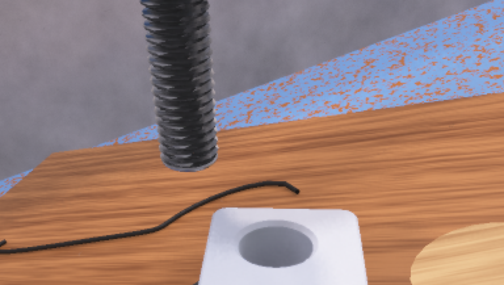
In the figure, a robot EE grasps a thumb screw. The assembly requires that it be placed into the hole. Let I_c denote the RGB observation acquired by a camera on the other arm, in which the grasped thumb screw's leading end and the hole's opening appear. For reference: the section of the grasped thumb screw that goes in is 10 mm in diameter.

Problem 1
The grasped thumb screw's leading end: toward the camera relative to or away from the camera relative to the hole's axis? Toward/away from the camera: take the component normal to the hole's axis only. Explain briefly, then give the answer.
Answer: Tip at (189, 158), hole at (275, 242)
Gap along the axis ≈ 0.4 mm
Pushed straight in, it lands at (190, 160)
Its miss has a component of 83.9 px away from the camera
Scale that way ≈ 3.23 px/mm
Offset = 83.9 / 3.23 = 26.0 mm
So: Away

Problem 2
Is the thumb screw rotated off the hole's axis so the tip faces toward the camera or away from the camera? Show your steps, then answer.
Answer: If it were straight, the thumb screw would be seen about 64° from end-on
It's seen about 61° from end-on
Its rear end leans 64 - 61 = 3° toward the camera, so its tip points away from the camera
So: Away

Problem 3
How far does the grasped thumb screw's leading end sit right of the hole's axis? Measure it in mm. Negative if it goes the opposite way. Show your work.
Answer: Tip at (189, 158), hole at (275, 242)
Gap along the axis ≈ 0.4 mm
Pushed straight in, it lands at (190, 160)
Its miss has a component of 80.8 px left
Scale that way ≈ 6.46 px/mm
Offset = 80.8 / 6.46 = 12.5 mm
So: -12.5

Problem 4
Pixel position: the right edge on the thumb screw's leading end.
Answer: (218, 157)

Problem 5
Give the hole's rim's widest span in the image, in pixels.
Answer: 75 px

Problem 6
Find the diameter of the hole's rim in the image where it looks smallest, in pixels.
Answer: 42 px

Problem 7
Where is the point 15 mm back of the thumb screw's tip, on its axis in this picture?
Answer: (181, 69)

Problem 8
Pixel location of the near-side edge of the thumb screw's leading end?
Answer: (189, 173)

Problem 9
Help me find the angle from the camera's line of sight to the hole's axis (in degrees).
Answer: 56°
